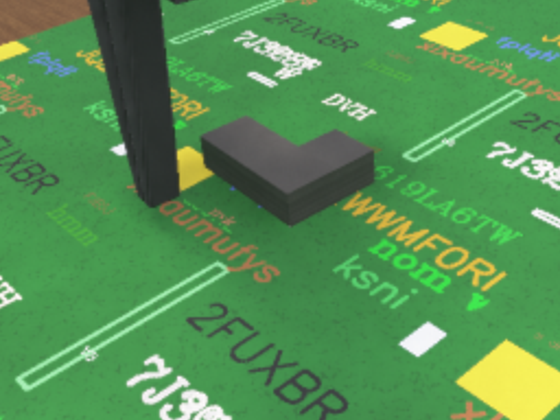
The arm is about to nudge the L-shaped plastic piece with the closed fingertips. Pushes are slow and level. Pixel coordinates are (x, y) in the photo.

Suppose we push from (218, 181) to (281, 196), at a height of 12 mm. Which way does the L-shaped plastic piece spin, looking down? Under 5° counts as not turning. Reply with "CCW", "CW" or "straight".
CCW
